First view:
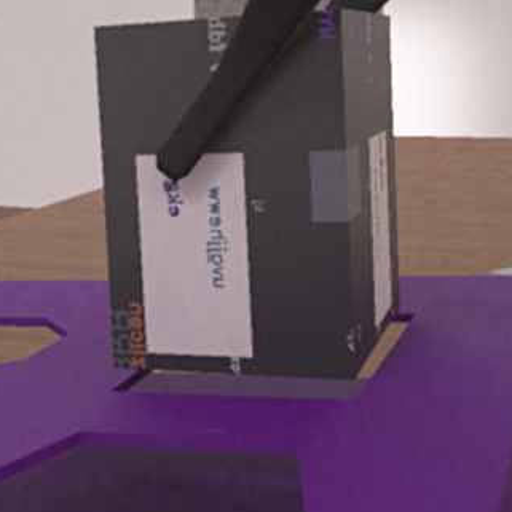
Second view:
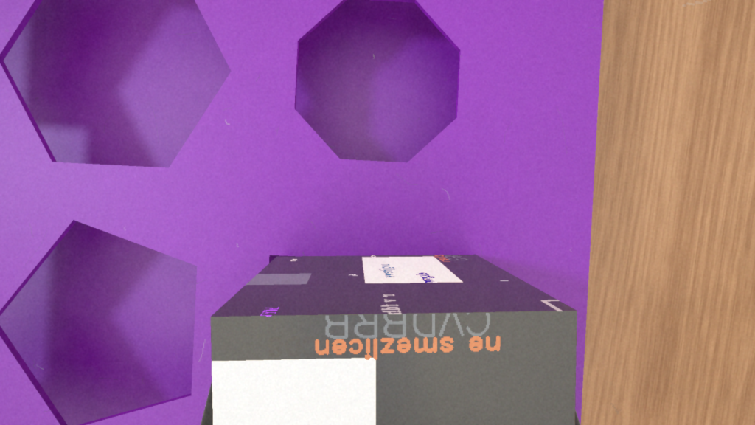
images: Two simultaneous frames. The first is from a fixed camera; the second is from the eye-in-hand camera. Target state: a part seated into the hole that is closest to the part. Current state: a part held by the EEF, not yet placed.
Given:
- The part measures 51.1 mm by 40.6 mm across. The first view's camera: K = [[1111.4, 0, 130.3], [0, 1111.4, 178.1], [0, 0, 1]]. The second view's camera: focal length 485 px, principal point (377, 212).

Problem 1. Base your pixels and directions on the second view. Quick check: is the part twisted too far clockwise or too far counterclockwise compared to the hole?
counterclockwise
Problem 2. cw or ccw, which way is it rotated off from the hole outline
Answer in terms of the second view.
ccw
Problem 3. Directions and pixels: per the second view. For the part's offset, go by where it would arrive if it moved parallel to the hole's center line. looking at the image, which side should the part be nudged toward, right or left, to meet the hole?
left
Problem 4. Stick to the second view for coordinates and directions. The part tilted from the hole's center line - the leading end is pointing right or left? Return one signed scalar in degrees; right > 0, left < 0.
-2
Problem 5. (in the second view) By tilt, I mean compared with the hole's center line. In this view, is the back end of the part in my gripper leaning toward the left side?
No
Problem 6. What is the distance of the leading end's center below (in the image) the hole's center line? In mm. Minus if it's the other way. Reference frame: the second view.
-1.8
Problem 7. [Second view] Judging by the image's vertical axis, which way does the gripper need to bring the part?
Down
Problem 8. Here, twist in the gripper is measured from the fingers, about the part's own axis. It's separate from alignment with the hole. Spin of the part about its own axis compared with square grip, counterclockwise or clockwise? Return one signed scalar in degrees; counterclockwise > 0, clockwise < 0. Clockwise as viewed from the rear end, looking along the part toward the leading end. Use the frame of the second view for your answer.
0
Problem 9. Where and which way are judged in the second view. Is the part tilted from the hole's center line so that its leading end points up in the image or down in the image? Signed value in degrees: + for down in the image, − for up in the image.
-2
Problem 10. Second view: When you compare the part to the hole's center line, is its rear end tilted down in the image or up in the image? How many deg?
2° down
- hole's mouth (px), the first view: (274, 349)
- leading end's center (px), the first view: (268, 335)
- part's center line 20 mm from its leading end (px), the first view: (263, 228)
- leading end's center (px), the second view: (377, 333)
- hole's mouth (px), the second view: (364, 338)
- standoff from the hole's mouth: 1.6 mm
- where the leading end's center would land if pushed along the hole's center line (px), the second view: (377, 331)
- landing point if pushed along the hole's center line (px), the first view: (269, 344)
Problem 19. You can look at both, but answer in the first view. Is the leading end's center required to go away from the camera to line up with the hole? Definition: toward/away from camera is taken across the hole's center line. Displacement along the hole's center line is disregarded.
no
